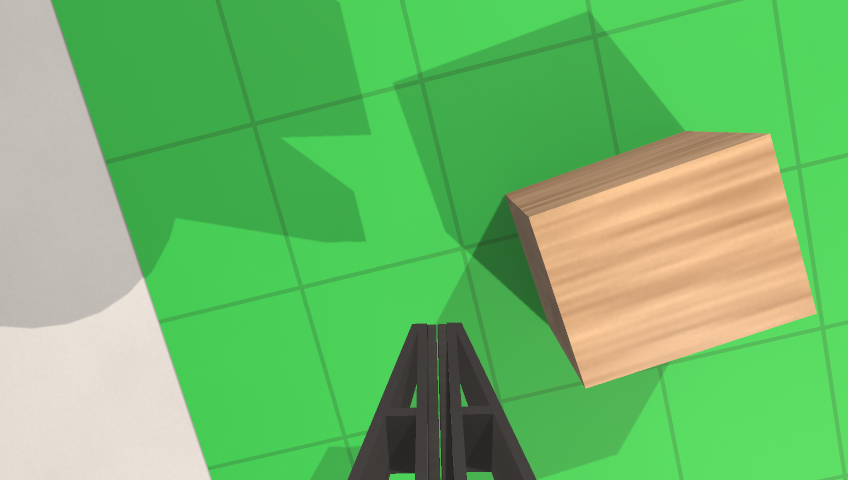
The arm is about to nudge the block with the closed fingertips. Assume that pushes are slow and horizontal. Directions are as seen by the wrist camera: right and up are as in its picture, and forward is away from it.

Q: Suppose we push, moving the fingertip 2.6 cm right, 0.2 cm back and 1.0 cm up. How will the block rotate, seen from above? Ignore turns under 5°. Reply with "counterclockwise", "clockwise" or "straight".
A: straight

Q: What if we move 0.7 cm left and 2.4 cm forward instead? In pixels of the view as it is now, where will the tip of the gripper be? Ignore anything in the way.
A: (404, 326)

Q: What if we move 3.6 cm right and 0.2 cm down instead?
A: (631, 353)

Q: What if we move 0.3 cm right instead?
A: (452, 344)
